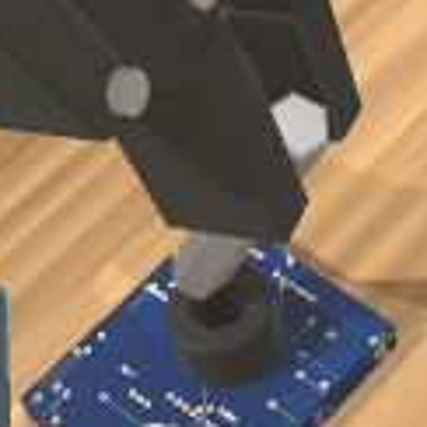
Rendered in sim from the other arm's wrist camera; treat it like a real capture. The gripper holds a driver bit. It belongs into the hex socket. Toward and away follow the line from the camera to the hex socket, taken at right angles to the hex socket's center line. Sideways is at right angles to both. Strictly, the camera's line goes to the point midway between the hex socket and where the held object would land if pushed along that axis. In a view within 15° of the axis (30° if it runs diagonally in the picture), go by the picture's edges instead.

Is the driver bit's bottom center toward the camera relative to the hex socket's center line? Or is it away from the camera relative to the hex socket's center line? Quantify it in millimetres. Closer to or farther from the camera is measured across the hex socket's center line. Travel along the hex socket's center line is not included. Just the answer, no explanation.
4.0 mm away
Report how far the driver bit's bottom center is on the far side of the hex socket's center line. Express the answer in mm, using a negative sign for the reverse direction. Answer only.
4.0
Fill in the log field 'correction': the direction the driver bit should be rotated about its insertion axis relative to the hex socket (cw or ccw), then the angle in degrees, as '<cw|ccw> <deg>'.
cw 19
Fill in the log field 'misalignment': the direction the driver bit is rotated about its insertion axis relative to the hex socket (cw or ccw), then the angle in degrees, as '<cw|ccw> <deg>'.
ccw 19
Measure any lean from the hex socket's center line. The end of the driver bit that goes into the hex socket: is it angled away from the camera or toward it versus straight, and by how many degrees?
Away from the camera, 26°
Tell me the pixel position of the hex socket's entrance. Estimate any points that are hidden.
[218, 304]
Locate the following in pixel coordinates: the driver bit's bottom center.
[197, 273]
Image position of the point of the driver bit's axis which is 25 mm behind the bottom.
[227, 229]
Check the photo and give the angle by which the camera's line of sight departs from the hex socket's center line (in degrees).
35
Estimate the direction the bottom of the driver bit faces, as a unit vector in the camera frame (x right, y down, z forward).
[-0.31, 0.34, 0.89]
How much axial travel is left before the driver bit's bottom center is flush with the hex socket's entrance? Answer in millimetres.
3.5 mm
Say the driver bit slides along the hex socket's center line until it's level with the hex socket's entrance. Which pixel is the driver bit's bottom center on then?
[202, 286]
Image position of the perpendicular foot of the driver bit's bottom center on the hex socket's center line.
[214, 291]
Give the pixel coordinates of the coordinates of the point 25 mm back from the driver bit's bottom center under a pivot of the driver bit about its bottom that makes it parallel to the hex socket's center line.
[163, 174]
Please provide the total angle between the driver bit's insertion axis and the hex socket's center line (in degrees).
29
